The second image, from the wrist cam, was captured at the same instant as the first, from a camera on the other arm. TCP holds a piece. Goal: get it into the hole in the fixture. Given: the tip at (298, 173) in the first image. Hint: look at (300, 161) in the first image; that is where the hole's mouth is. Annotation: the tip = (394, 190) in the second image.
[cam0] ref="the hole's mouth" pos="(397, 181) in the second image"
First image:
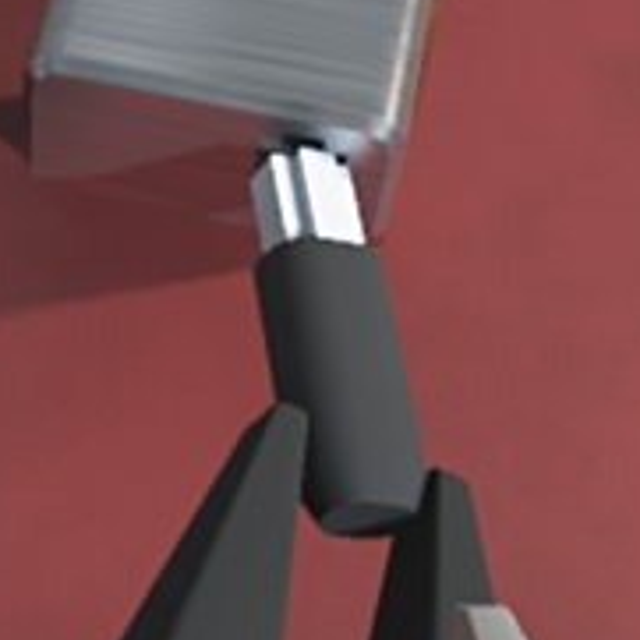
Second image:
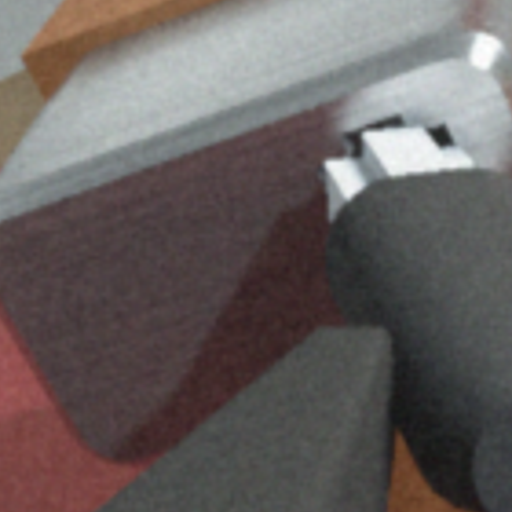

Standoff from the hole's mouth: 2 mm

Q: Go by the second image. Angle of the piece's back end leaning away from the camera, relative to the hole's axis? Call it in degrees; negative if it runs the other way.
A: -10
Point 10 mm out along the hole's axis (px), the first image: (288, 218)
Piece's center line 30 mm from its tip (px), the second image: (479, 317)
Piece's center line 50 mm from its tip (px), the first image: (362, 497)
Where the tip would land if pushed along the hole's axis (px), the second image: (397, 180)
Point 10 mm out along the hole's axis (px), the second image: (385, 231)

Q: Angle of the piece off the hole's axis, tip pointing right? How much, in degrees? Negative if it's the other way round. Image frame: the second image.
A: -15

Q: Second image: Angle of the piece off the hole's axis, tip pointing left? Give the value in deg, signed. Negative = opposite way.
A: 15

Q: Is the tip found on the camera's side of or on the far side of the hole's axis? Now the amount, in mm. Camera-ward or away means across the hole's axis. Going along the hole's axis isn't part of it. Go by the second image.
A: 0 mm
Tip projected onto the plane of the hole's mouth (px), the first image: (301, 161)

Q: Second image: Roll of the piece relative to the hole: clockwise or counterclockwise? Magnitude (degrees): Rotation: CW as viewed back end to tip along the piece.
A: Clockwise, 21°
